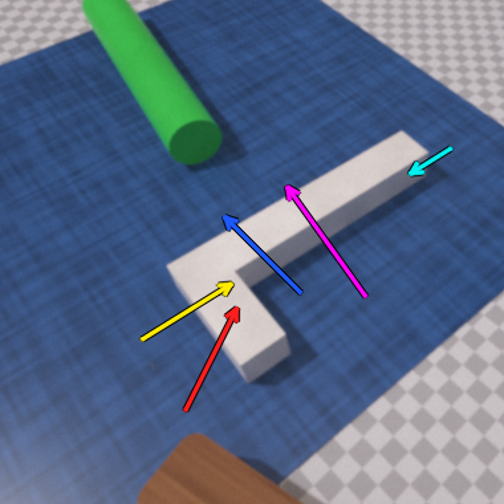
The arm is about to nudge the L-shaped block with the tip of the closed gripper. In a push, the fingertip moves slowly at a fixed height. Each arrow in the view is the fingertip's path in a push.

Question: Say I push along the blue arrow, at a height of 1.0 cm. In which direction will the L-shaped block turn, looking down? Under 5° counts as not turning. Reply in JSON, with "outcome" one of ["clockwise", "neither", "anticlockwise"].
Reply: {"outcome": "clockwise"}
